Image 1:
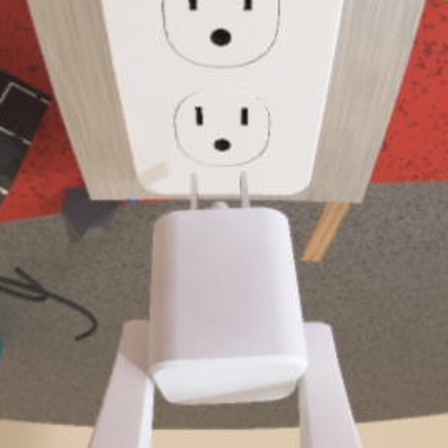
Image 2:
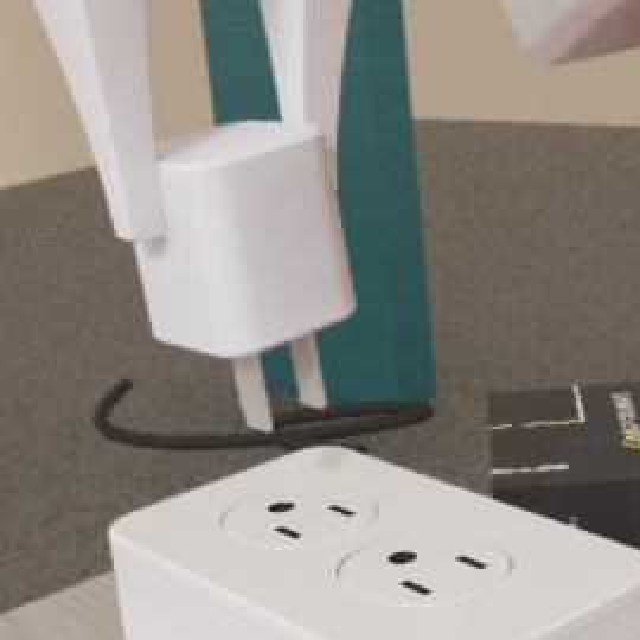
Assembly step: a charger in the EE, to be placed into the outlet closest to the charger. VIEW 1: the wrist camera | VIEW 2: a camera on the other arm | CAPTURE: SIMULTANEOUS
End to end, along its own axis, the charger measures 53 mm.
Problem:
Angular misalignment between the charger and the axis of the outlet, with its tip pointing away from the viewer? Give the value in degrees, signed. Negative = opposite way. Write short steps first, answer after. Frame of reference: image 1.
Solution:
Tip at (218, 192)
50 mm back along its center line: (228, 373)
If it were straight, that would be at (212, 371)
The difference has a component of 1.7 px away from the viewer
At about 1.49 px/mm, that's 1.7 / 1.49 = 1.1 mm
Its rear end leans asin(1.1 / 50) = 1° that way, so its tip points toward the viewer
So: -1
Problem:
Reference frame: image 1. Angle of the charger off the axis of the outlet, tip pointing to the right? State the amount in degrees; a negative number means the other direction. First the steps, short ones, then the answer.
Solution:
Tip at (218, 192)
50 mm back along its center line: (228, 373)
If it were straight, that would be at (212, 371)
The difference has a component of 16.0 px to the right
At about 4.72 px/mm, that's 16.0 / 4.72 = 3.4 mm
Its rear end leans asin(3.4 / 50) = 4° that way, so its tip points to the left
So: -4
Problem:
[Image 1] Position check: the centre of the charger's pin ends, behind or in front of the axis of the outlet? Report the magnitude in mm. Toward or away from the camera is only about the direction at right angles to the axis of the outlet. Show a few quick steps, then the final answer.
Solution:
Image 1: tip at (218, 192), outlet at (222, 130)
Image 2: tip at (271, 412), outlet at (299, 514)
Let g be the gap along the axis, d the offset away from image 1's camera, and s the offset to the right in image 1
s ≈ -0.1 mm
In image 1 it looks 16.8 mm out along the axis: 0.64 g + 0.77 d = 16.8
In image 2 it looks 19.7 mm out along the axis: 0.92 g + 0.33 d - 0.2 s = 19.7
Solving: g = 19.3 mm, d = 5.8 mm
So: 5.8 mm behind
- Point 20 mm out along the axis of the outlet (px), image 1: (219, 179)
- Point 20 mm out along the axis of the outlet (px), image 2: (287, 415)
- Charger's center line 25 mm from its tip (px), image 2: (247, 287)
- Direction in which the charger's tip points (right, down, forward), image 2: [0.16, 0.95, 0.27]
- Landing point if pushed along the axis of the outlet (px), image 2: (282, 506)
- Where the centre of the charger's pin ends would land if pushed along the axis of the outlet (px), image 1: (221, 144)
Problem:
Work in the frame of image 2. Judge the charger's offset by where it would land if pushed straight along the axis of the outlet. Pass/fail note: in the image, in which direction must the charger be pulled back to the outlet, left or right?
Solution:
Right
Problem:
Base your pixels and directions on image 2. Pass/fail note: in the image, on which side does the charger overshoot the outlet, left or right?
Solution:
Left
